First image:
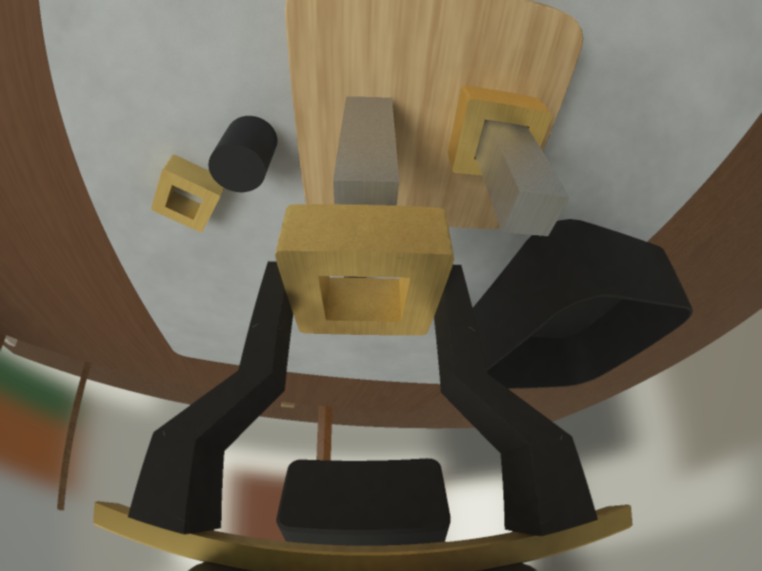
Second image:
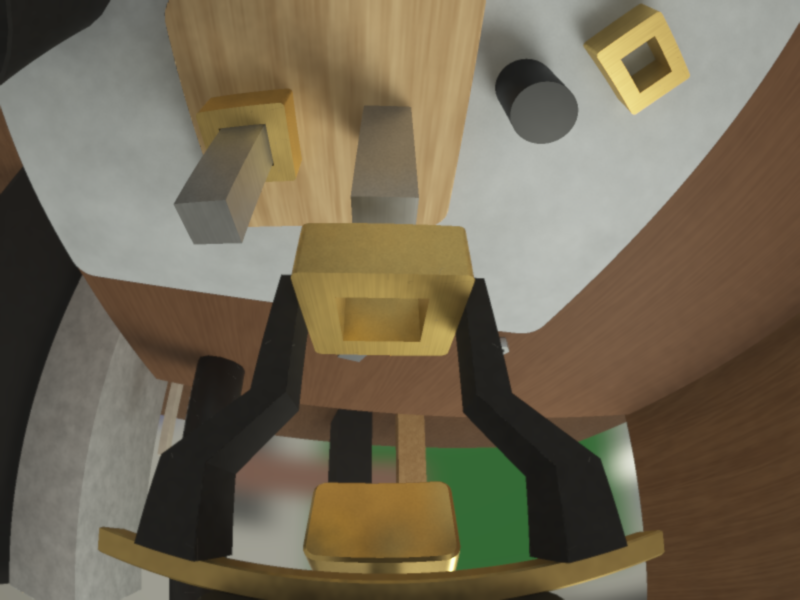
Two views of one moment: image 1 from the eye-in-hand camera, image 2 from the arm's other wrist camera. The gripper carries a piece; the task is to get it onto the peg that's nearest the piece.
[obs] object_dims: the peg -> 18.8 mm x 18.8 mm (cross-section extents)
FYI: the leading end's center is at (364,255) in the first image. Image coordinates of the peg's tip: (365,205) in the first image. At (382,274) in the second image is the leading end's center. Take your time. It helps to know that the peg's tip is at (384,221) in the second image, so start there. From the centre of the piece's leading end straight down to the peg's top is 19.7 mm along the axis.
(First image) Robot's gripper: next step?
It's lined up and straight, so guide it straight on.
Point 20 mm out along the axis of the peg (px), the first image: (364,256)
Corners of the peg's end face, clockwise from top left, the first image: (333,180), (399,182), (394,227), (336,226)
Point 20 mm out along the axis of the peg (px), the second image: (383,275)
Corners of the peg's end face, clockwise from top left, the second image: (350,196), (419,197), (413,243), (353,242)
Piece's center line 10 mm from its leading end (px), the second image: (382,307)
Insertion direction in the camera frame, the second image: [-0.01, -0.83, 0.56]
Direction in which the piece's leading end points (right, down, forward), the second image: [-0.02, -0.83, 0.56]
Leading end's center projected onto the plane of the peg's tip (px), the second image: (383,221)
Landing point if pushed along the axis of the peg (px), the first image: (365,205)
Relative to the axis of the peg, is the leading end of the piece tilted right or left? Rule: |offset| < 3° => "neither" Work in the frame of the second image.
neither
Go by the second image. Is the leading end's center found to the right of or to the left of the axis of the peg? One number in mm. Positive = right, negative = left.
0
